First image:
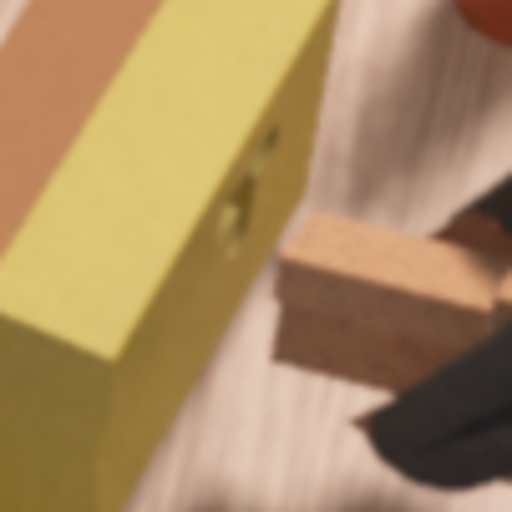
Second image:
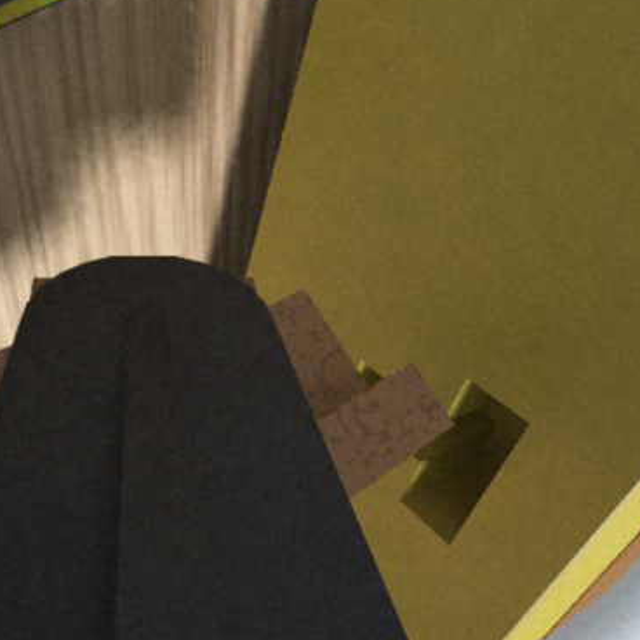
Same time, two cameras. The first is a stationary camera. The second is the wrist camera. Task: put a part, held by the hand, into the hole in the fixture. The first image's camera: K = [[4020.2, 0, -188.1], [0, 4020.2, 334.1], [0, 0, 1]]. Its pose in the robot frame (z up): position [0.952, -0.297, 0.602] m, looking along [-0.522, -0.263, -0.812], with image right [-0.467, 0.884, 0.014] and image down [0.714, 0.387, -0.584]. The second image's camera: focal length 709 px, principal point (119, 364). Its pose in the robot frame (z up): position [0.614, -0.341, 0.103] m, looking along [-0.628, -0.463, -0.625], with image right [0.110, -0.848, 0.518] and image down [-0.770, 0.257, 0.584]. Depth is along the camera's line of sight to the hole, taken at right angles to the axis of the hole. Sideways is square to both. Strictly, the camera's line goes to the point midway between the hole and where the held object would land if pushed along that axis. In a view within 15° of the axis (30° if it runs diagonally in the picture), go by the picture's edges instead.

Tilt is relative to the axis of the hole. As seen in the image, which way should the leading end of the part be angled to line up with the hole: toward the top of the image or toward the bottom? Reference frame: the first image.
top
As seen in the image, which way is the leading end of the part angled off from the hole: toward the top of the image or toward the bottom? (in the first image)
bottom
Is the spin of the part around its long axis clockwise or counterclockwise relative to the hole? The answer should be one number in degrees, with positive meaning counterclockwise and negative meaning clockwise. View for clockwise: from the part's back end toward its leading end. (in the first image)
-30
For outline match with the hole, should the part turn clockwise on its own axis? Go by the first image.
no
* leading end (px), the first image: (285, 294)
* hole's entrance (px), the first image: (245, 203)
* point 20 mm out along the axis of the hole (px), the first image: (355, 248)
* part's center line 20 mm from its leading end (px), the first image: (400, 324)
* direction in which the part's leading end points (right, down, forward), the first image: [-0.93, -0.26, 0.28]
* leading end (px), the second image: (338, 373)
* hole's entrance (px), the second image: (414, 430)
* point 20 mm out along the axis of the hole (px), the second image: (309, 478)
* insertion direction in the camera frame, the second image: [0.85, -0.26, 0.46]
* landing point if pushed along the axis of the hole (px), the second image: (401, 350)
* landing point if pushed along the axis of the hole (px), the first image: (219, 266)
